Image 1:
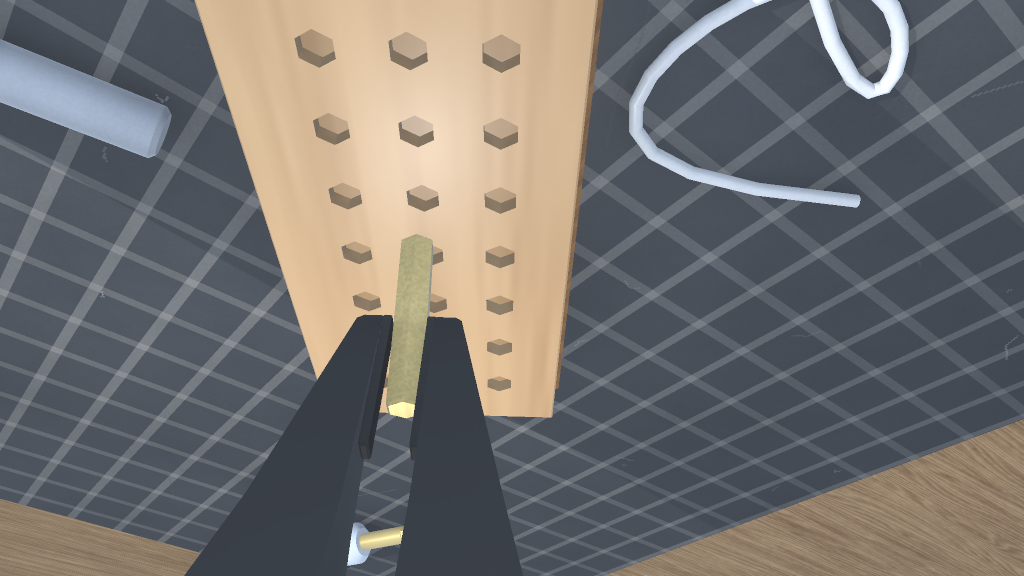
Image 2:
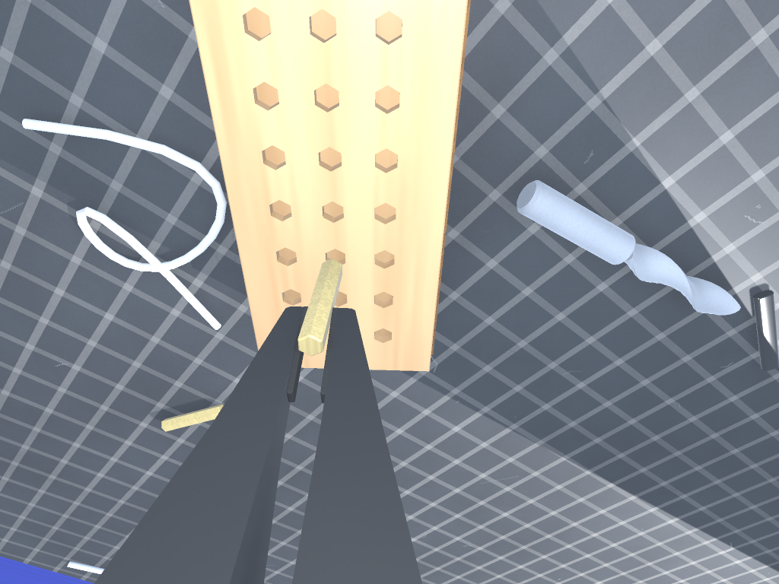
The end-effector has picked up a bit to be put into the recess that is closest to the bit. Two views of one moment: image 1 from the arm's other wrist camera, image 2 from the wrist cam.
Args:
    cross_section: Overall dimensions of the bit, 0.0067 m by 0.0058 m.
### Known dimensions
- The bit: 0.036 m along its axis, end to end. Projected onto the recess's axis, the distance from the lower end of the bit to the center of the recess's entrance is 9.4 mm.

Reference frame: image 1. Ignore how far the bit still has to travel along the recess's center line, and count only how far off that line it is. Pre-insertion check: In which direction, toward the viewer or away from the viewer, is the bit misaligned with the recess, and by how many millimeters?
Away from the viewer, 3.1 mm

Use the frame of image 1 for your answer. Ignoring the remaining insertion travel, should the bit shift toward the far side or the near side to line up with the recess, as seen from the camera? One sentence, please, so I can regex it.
It should shift toward the near side.

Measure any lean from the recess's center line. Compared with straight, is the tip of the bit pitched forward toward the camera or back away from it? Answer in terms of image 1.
The tip is pitched forward toward the camera.

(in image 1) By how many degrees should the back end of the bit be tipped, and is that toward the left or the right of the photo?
2.9°, toward the left.

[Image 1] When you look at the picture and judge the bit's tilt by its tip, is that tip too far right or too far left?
The tip is too far left.
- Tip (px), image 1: (417, 243)
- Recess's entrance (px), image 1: (422, 198)
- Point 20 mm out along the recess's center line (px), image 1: (411, 274)
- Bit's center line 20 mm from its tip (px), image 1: (410, 330)
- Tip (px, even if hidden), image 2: (332, 267)
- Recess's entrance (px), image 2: (335, 258)
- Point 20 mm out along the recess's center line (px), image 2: (328, 298)
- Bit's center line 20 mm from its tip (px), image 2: (321, 307)
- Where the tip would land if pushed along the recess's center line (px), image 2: (335, 249)
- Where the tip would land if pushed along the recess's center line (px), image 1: (422, 210)
